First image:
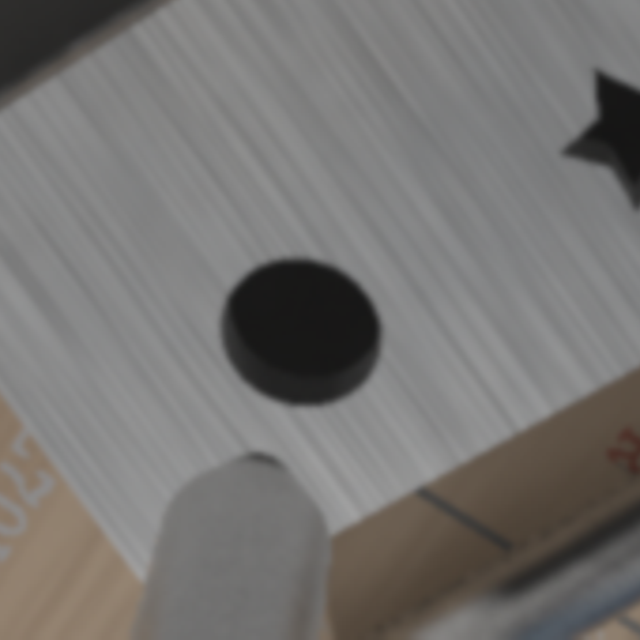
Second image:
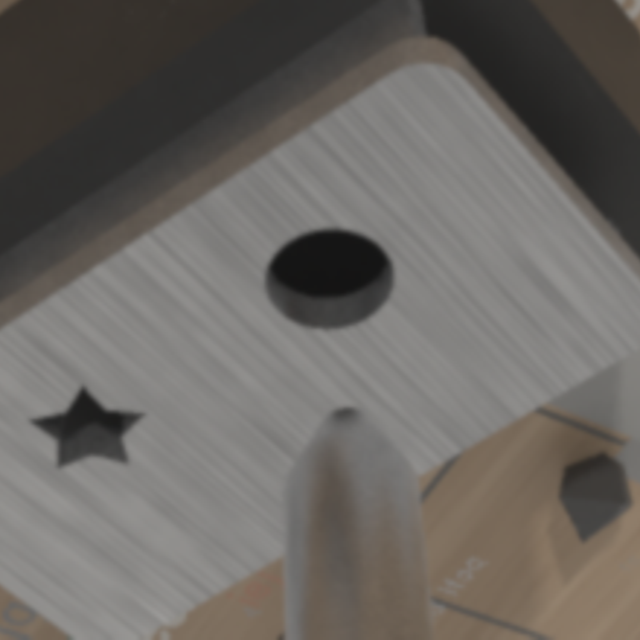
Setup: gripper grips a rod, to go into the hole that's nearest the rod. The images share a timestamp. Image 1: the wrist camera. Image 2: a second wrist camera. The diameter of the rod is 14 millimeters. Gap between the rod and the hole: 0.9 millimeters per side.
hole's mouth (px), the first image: (300, 333)
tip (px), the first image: (258, 484)
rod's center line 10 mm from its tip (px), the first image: (243, 554)
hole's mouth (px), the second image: (329, 280)
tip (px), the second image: (347, 428)
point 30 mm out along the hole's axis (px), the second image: (339, 469)
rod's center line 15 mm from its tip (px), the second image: (353, 541)
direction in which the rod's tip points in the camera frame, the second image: [-0.08, -0.48, 0.88]
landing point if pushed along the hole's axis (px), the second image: (338, 275)
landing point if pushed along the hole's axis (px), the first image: (290, 338)
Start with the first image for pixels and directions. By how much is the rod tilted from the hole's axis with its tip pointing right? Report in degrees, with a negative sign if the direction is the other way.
0.0
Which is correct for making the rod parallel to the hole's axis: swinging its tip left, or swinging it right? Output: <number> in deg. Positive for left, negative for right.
0.0
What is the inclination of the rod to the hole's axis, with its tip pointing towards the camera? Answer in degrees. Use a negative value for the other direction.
0.0
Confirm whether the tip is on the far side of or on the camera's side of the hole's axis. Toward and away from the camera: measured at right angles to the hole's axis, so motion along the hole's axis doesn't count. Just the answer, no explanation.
far side
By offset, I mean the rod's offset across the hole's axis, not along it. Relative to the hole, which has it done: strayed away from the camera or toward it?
away
